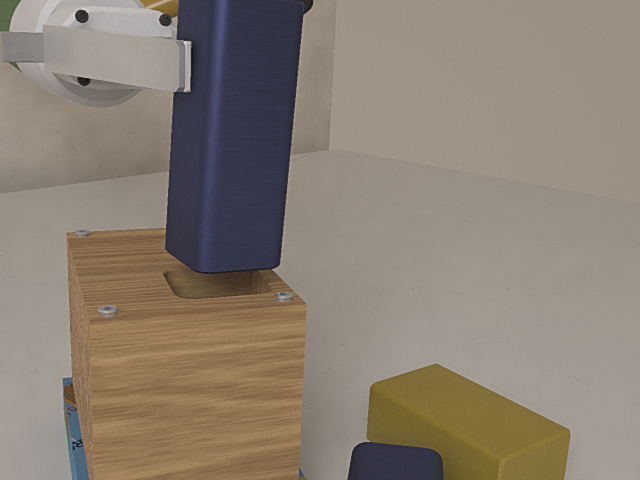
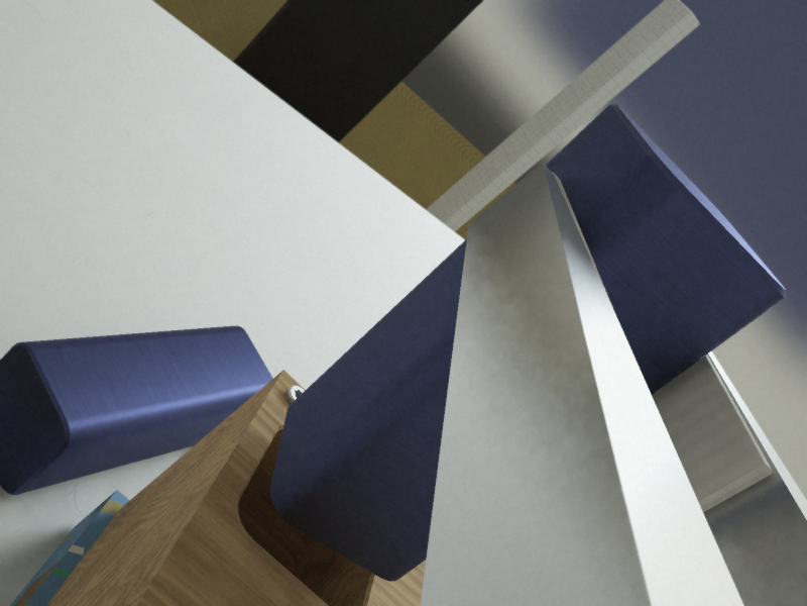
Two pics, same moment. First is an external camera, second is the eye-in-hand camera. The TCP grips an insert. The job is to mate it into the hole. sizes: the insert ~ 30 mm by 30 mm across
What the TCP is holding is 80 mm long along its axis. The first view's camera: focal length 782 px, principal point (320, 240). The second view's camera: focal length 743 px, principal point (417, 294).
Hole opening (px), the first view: (217, 280)
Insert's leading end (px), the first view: (221, 258)
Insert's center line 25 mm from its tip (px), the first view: (227, 181)
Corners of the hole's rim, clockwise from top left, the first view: (161, 269), (249, 263), (276, 292), (179, 299)
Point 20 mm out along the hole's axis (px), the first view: (217, 219)
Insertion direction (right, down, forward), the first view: [-0.05, 0.96, 0.27]
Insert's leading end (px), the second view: (342, 488)
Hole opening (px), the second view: (319, 515)
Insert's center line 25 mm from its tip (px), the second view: (434, 411)
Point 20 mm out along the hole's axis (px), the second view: (394, 460)
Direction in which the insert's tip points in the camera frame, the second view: [-0.68, 0.63, 0.38]
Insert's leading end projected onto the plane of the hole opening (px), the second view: (315, 508)
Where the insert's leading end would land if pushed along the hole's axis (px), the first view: (221, 280)
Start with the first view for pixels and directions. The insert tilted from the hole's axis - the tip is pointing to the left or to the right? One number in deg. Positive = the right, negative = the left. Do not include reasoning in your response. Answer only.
-3
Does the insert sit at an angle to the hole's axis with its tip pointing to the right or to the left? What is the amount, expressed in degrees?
3° left
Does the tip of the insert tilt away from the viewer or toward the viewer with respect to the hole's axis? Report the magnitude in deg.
1° toward
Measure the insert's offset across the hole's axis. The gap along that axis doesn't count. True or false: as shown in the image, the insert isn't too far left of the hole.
True
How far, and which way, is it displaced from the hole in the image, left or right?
1.5 mm right
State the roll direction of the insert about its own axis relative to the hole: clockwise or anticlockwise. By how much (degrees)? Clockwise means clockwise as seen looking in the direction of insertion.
11° anticlockwise
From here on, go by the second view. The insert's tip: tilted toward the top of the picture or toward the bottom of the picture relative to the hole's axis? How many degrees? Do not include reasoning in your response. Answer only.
3° down
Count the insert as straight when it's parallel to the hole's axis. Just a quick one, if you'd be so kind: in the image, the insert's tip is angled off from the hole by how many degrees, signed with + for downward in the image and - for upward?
+3°
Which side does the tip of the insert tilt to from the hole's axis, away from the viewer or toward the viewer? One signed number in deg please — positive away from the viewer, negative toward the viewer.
1
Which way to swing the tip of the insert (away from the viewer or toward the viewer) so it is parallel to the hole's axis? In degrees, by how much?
1° toward
